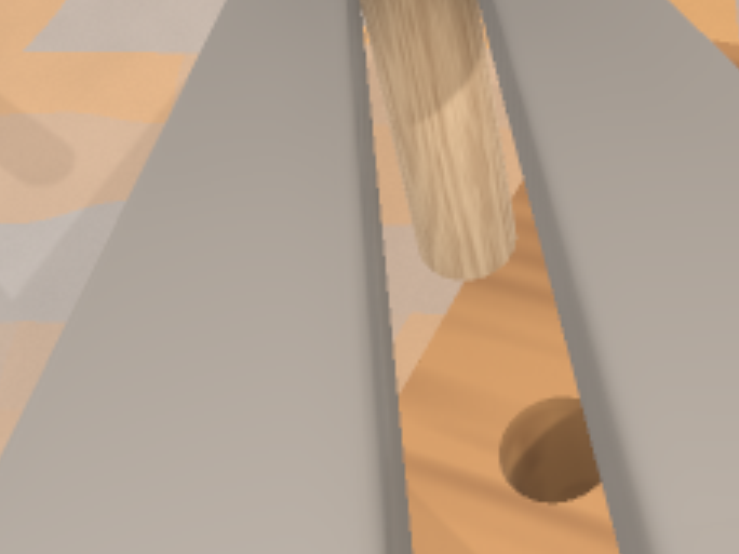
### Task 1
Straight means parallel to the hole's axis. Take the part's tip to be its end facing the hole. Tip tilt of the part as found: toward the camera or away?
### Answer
As found, the tip is tilted 5° away from the camera.
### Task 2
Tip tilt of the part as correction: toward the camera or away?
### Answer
As correction, the tip should be tilted 5° toward the camera.
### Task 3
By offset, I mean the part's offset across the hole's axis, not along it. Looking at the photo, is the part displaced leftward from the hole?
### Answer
Yes
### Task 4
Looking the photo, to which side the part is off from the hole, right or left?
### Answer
Left
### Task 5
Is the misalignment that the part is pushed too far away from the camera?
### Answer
Yes
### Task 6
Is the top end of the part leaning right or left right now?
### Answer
Right
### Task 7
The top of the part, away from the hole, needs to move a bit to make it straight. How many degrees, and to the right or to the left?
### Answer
6° to the left
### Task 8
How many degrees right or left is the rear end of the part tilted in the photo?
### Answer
6° right.
